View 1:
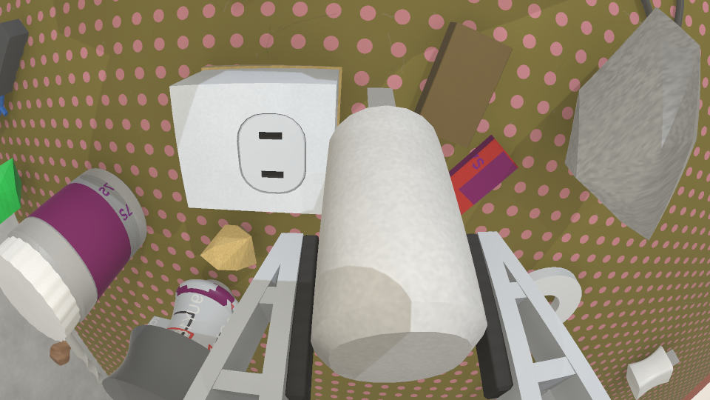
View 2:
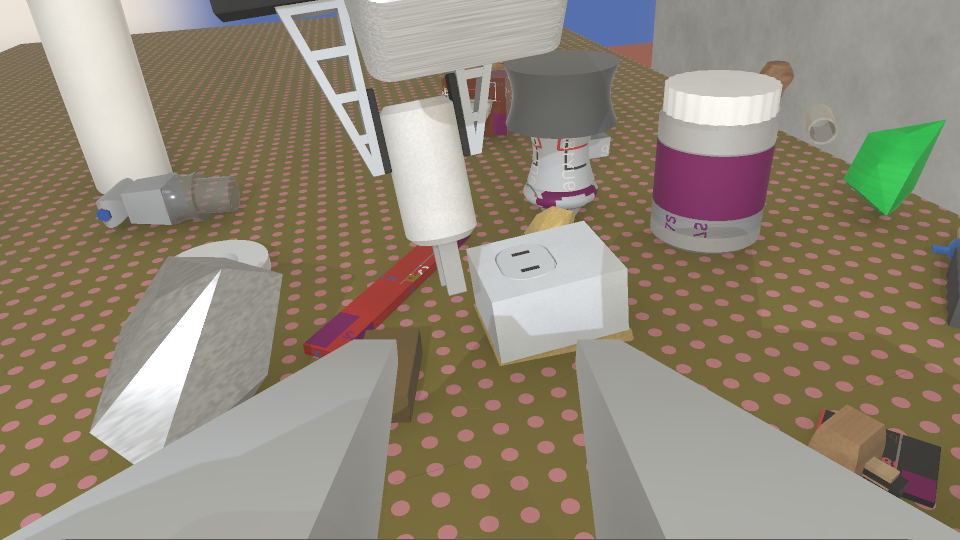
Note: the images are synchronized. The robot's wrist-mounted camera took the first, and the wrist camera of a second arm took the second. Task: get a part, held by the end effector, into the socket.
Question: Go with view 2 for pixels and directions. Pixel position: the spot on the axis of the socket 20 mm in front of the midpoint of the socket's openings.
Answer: [519, 213]

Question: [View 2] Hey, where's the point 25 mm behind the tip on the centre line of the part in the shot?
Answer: [438, 219]

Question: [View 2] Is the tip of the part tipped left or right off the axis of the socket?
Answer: Right

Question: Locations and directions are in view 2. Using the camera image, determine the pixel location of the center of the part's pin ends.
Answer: [453, 288]

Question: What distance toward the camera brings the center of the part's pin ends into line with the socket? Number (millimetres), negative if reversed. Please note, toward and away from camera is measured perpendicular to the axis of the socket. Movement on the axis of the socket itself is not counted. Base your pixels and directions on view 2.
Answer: -21.6

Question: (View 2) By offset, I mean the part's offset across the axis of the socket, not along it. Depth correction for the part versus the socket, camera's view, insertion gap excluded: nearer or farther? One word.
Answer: farther

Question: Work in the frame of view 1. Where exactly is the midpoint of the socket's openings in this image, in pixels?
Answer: [271, 155]

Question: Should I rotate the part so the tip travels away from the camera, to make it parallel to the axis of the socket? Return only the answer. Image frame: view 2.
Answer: Yes

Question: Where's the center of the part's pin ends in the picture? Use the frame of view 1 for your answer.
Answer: [378, 111]

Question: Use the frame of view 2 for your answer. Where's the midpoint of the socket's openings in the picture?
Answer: [525, 260]

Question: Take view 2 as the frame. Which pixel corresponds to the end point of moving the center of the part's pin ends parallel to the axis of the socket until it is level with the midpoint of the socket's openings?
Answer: [456, 303]

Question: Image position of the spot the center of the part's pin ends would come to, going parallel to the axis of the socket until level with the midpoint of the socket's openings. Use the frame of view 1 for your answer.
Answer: [377, 105]

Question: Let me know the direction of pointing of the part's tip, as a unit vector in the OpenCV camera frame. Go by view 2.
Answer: [0.19, 0.94, 0.28]

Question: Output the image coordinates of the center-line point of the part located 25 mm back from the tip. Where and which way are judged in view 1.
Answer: [384, 172]

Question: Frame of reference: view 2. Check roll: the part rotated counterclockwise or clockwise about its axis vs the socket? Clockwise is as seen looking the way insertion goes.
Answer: Counterclockwise

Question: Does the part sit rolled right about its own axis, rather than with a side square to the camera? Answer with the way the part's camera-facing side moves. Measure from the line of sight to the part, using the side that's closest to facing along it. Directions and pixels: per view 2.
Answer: Yes

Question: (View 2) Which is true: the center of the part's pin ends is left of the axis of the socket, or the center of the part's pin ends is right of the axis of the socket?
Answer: Left

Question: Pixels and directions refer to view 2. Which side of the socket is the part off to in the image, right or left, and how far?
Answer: Left, 27.2 mm

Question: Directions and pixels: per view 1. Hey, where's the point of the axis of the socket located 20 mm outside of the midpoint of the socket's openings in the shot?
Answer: [255, 187]
